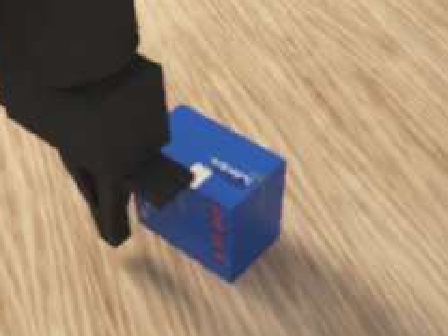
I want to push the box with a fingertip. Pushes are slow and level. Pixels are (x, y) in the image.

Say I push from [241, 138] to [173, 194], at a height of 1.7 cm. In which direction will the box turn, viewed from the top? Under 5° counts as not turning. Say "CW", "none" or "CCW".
CCW
